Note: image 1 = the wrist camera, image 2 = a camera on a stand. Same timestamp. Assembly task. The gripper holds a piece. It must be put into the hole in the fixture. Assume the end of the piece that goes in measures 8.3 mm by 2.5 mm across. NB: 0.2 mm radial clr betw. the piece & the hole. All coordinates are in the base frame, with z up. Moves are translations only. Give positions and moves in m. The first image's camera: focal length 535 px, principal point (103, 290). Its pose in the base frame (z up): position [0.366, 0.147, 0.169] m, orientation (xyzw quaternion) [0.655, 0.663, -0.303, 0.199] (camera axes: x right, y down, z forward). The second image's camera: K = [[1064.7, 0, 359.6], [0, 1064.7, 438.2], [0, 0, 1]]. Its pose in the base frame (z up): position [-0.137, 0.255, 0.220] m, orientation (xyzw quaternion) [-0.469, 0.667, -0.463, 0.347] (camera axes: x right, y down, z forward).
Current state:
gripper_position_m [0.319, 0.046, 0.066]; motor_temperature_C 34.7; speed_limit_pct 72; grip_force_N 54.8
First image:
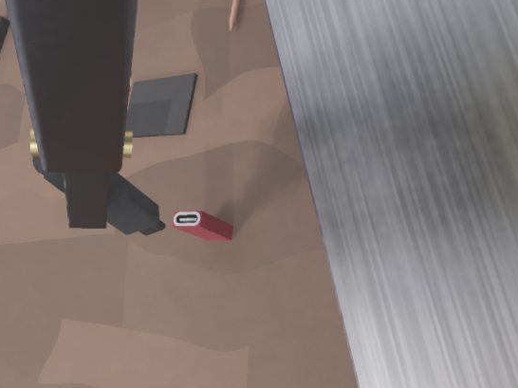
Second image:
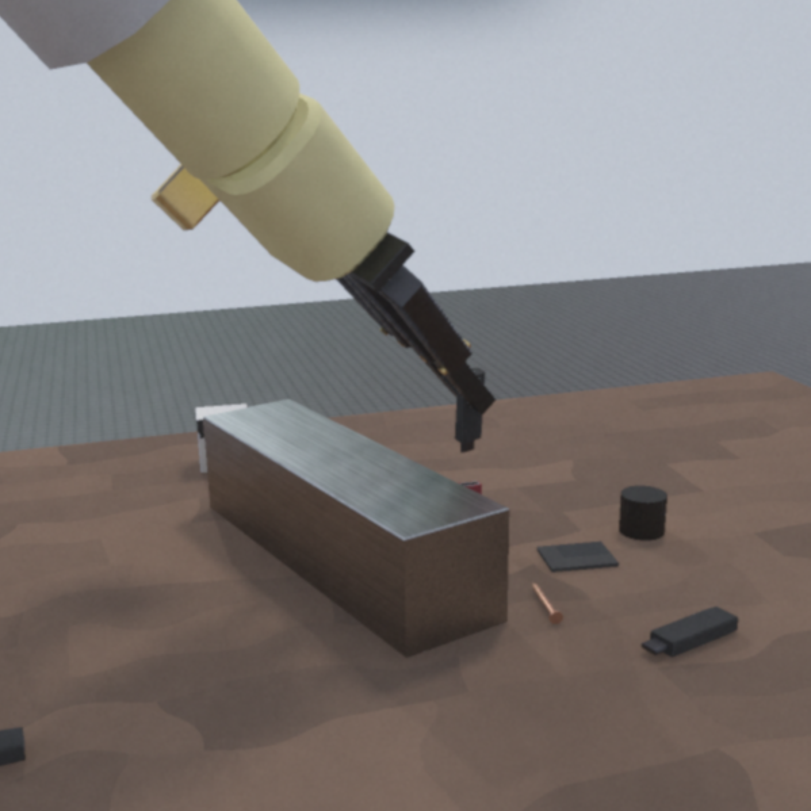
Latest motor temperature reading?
34.7 C
